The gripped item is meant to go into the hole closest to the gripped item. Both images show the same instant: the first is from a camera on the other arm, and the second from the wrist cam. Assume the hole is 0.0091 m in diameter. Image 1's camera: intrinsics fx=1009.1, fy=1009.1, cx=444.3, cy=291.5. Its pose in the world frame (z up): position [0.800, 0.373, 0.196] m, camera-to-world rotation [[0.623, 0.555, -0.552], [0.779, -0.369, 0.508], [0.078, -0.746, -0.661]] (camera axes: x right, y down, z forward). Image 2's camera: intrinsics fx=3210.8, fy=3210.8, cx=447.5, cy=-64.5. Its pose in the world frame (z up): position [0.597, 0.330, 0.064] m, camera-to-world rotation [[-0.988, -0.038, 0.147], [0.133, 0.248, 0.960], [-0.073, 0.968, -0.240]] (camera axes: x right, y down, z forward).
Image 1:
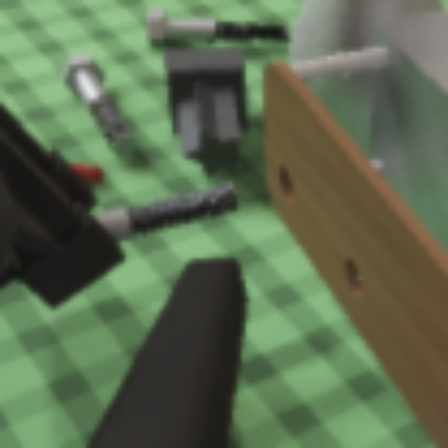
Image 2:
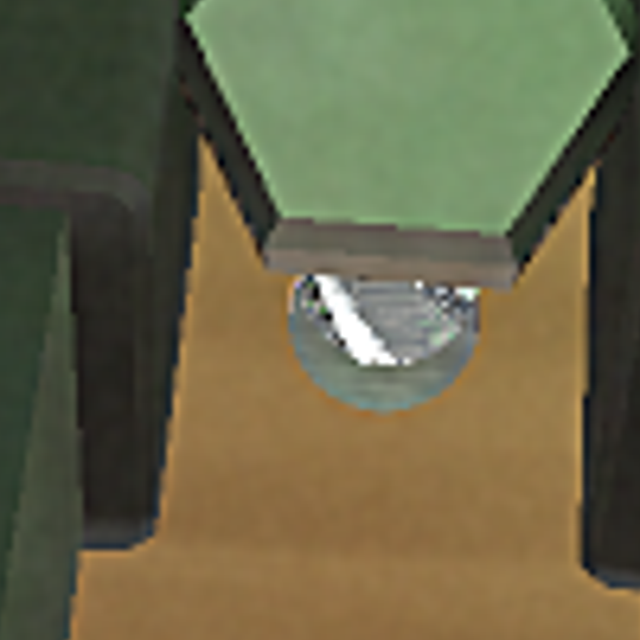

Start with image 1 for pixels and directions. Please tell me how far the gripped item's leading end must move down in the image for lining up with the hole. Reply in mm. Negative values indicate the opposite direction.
0.0
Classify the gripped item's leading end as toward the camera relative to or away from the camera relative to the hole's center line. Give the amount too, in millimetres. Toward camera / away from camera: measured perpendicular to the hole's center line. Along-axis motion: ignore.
Away, 0.1 mm
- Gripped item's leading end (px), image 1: [233, 197]
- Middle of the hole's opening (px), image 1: [286, 184]
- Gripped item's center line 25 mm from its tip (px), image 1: [131, 222]
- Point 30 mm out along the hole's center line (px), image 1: [168, 213]
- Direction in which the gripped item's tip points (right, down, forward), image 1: [0.87, -0.27, 0.41]
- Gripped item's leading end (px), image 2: [388, 274]
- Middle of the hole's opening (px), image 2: [384, 314]
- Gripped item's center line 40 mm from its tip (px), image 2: [402, 99]
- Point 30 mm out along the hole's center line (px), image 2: [391, 217]
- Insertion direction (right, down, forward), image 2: [-0.03, 0.24, 0.97]
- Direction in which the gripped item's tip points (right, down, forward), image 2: [-0.03, 0.24, 0.97]
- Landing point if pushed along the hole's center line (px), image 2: [385, 314]
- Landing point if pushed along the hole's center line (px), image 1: [286, 184]
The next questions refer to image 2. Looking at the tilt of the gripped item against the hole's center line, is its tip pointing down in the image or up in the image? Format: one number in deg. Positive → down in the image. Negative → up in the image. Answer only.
0.0
